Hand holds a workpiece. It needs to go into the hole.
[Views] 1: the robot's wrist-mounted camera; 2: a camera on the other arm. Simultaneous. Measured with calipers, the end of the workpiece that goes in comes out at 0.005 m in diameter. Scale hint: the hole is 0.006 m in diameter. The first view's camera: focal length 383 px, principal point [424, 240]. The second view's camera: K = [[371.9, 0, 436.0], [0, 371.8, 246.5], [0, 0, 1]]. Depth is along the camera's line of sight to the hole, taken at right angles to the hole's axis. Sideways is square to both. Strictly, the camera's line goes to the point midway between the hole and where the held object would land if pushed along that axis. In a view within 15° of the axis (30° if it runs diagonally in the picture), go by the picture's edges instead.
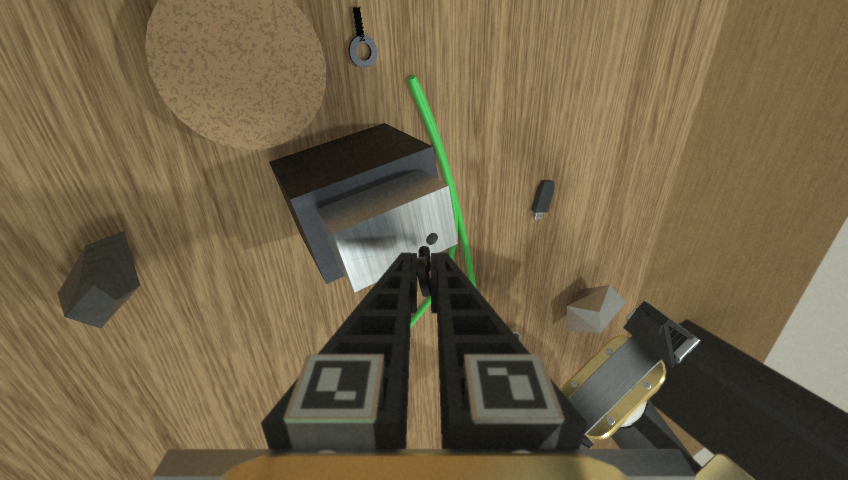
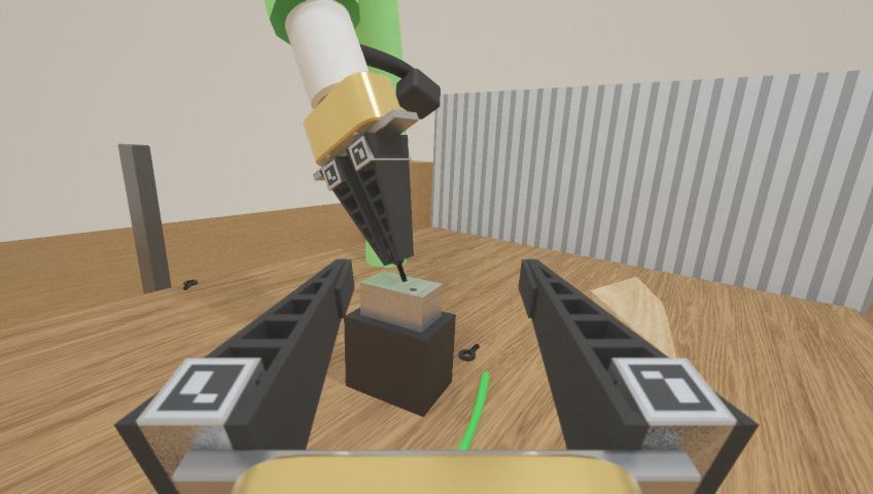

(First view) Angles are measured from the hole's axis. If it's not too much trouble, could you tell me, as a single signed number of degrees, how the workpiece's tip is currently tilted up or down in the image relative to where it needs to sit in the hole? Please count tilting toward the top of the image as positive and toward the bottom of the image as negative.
+21°
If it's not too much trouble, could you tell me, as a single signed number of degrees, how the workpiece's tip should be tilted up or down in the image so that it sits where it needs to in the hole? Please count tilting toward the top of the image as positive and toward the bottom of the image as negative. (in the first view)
-21°
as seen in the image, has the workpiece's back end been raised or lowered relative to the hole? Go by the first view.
it's been lowered.
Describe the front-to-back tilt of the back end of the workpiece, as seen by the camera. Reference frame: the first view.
Leaning toward the camera
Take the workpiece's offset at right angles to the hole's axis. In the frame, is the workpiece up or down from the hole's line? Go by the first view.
It's down from the line in the frame.
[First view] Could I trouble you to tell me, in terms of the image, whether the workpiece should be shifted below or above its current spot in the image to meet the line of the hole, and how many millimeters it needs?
Above, 6.0 mm
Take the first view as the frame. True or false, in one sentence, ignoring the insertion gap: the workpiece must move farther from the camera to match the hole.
True, it must move farther from the camera.
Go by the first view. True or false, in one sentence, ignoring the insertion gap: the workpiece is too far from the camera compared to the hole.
False, it is not too far from the camera.
